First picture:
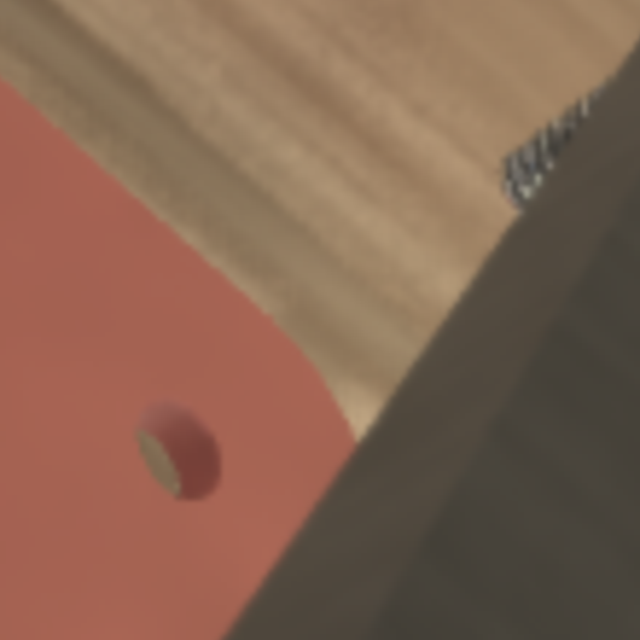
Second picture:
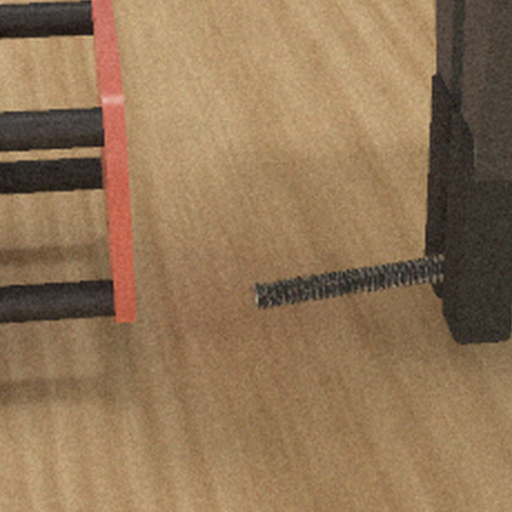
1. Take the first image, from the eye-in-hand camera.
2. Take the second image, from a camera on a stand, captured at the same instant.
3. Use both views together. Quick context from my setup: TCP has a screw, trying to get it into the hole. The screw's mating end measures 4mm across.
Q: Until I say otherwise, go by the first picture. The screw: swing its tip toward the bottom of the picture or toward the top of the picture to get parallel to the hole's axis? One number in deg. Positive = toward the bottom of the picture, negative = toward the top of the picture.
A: -4
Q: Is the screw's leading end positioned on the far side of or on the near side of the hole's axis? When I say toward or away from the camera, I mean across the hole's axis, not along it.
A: Far side
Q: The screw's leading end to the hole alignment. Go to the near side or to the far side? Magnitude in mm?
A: 9.8 mm to the near side
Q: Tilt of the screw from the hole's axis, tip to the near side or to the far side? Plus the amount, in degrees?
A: 5° to the far side
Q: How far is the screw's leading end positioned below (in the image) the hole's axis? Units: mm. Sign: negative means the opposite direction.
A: -1.2
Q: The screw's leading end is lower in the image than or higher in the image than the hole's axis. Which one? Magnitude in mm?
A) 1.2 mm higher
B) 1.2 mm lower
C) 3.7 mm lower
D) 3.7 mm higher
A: A
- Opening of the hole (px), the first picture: (179, 448)
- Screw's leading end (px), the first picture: (526, 190)
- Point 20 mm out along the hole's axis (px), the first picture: (505, 234)
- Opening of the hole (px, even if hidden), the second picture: (129, 233)
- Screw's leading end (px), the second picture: (252, 297)
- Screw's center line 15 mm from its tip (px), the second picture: (357, 281)
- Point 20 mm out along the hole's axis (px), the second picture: (275, 224)
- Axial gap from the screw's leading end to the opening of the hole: 16.3 mm
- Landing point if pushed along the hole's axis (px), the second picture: (133, 304)
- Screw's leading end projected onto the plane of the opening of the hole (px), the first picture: (277, 355)
